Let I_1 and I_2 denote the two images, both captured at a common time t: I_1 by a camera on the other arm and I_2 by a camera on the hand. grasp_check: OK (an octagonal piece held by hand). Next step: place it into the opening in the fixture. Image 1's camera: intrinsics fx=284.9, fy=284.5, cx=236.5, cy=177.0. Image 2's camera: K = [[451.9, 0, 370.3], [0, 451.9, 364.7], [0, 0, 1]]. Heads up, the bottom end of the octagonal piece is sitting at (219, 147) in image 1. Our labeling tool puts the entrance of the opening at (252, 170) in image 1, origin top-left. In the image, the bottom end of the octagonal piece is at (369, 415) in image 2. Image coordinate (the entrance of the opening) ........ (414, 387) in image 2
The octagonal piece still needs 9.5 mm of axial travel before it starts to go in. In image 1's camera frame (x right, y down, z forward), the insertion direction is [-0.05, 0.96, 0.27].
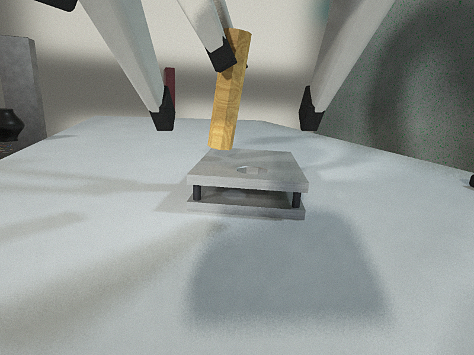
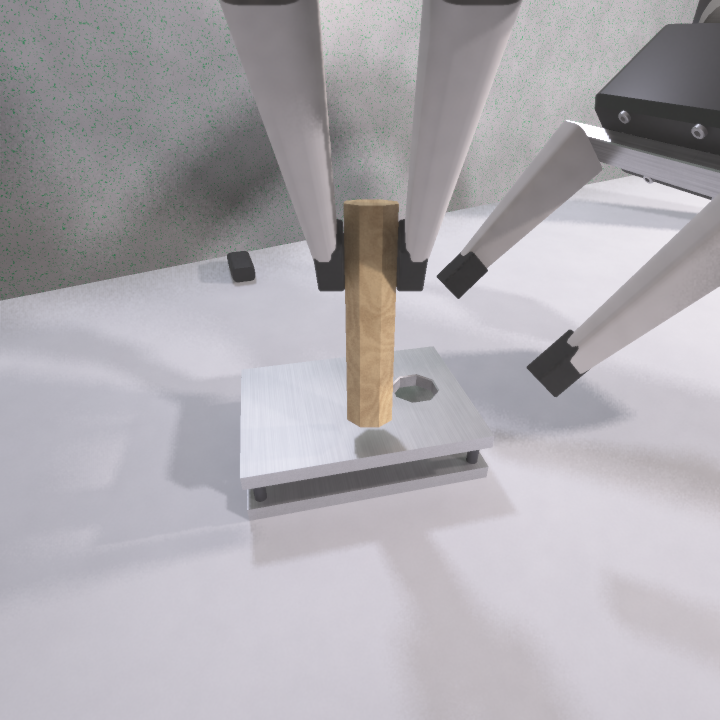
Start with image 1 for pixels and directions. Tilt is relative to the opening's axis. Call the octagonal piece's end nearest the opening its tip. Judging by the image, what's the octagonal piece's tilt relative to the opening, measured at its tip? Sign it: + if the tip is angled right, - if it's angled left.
-7°
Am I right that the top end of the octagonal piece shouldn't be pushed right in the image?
Yes
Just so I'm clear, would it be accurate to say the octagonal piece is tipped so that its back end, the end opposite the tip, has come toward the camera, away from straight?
Yes
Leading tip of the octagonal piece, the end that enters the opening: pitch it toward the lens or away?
Toward the lens
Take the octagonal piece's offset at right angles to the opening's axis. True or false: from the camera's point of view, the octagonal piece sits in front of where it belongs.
False
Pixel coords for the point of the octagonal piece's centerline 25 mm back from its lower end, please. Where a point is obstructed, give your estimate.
(224, 114)
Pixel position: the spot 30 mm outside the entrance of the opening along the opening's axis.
(255, 125)
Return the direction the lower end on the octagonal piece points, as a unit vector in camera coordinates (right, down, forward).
[-0.17, 0.93, 0.31]
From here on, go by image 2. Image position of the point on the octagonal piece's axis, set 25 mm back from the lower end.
(369, 359)
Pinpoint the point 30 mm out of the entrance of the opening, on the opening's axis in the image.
(418, 332)
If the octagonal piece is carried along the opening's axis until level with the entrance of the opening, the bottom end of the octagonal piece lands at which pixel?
(369, 432)
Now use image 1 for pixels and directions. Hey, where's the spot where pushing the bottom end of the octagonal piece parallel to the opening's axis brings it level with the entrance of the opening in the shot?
(219, 159)
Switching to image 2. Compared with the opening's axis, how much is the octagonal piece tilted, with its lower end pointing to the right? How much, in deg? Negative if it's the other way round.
0
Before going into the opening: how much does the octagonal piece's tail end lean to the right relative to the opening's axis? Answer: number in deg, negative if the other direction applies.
0
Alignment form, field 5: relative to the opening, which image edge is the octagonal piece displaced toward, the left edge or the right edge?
Left edge
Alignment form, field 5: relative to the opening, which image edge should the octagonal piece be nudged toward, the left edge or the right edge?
Right edge
